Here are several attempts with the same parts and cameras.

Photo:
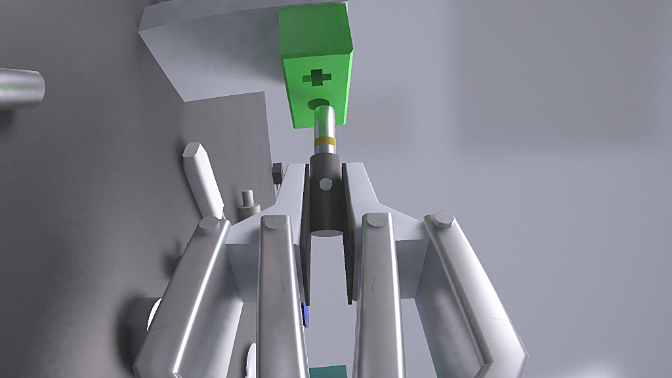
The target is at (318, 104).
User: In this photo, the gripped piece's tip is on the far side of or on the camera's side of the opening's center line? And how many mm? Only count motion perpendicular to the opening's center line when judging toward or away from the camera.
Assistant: 0 mm
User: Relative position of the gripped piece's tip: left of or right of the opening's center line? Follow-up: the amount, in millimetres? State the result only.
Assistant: Right, 2 mm
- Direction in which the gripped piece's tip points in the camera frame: [-0.03, -0.94, 0.33]

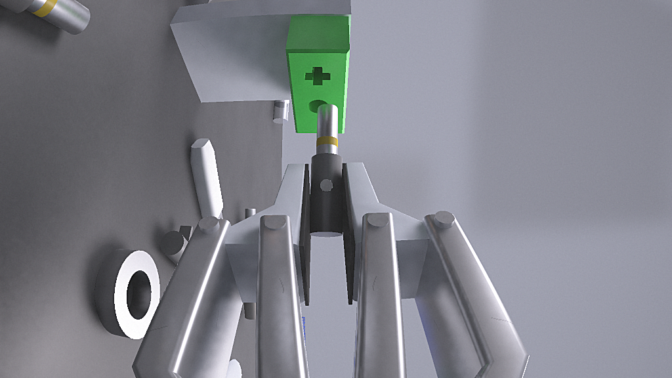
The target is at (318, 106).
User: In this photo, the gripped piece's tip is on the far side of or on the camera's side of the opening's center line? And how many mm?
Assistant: Camera's side, 10 mm
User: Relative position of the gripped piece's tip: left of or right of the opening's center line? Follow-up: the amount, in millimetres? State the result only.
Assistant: Right, 3 mm
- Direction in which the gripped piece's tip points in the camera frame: [0.00, -0.96, 0.29]

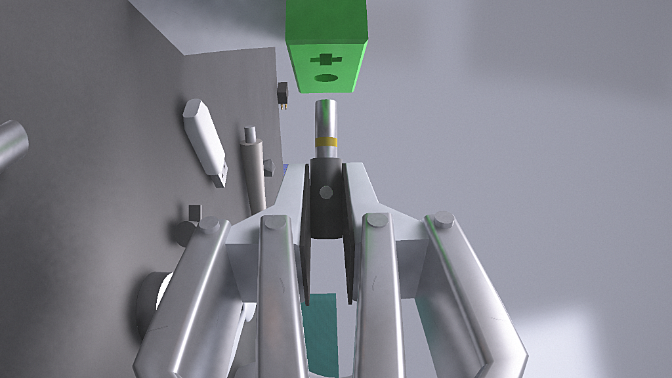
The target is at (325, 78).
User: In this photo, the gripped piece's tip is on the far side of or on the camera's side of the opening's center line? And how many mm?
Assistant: 0 mm
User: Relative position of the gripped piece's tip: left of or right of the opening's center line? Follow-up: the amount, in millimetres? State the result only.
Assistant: 0 mm
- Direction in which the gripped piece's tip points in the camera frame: [0.00, -1.00, 0.03]
